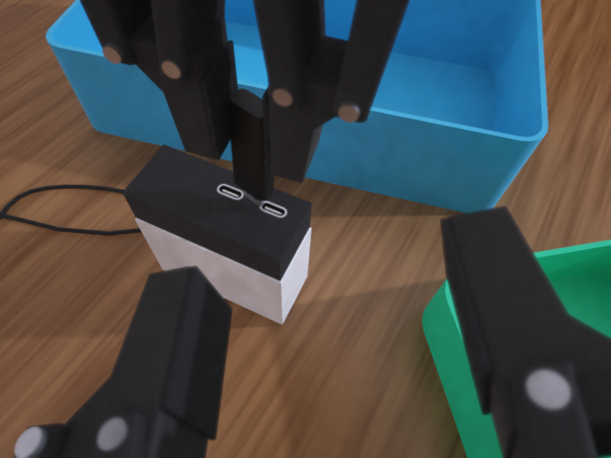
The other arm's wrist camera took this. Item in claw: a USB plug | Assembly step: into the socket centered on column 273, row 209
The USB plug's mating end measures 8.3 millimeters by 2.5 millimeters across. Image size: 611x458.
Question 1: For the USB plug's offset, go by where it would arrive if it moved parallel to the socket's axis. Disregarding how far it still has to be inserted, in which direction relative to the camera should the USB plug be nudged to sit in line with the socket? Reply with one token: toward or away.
toward
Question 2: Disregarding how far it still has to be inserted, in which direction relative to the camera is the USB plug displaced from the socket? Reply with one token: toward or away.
away
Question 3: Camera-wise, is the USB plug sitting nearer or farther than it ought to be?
farther
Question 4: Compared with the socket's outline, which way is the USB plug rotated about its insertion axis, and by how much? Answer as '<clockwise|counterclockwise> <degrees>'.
clockwise 14
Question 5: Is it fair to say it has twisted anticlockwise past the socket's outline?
No
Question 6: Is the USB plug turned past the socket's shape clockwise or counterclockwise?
clockwise
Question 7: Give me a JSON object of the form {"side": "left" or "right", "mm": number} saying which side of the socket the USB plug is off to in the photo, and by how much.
{"side": "left", "mm": 6}
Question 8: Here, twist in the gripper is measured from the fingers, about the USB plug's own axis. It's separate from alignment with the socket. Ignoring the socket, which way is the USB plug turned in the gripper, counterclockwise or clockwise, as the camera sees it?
It's turned clockwise in the gripper.
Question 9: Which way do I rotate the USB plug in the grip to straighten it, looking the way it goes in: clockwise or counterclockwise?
counterclockwise
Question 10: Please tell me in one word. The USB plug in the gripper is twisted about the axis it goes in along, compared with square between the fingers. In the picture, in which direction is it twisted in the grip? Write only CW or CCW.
CW
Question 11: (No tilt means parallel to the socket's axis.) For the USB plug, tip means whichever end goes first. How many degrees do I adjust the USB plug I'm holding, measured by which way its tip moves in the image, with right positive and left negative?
3°
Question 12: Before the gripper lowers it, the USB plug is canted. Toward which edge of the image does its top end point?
Right
